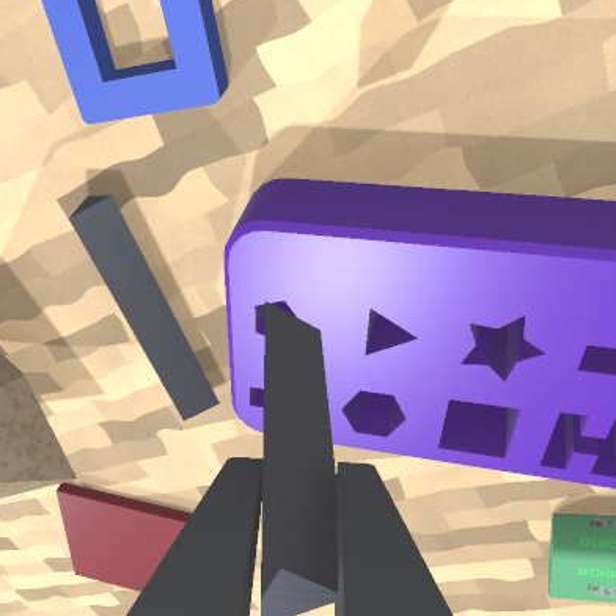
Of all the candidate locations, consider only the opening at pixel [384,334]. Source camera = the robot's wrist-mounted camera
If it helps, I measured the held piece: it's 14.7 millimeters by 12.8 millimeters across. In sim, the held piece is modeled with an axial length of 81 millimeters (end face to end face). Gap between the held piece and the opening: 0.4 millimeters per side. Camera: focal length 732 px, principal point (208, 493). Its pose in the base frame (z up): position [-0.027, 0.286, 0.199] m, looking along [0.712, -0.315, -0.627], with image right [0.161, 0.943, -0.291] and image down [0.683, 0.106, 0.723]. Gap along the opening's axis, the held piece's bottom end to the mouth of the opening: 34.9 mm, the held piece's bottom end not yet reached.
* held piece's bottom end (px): (283, 330)
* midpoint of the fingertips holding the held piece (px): (299, 476)
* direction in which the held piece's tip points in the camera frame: [0.07, -0.65, 0.76]
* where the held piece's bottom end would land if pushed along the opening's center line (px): (313, 251)
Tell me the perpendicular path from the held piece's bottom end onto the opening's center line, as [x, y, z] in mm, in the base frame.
[24.8, 18.2, 0.0]
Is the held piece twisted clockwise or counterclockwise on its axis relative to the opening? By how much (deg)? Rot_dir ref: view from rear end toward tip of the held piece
0°
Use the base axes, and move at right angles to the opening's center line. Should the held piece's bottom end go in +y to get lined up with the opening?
yes
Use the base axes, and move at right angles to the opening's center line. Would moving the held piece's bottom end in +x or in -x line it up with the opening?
+x
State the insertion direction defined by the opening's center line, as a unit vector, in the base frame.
[0.00, 0.00, -1.00]
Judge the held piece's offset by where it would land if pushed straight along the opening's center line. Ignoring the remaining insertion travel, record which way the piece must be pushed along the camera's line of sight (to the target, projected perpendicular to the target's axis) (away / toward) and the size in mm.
Away, 18.7 mm
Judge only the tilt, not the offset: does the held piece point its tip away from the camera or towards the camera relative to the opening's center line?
away
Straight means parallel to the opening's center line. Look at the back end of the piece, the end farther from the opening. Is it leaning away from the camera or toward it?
Toward it
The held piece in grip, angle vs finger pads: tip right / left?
left
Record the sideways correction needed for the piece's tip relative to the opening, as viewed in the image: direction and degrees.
Right, 12°
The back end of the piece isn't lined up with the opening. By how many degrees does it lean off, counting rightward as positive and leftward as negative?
+12°
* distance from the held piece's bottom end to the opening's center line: 0.0307 m
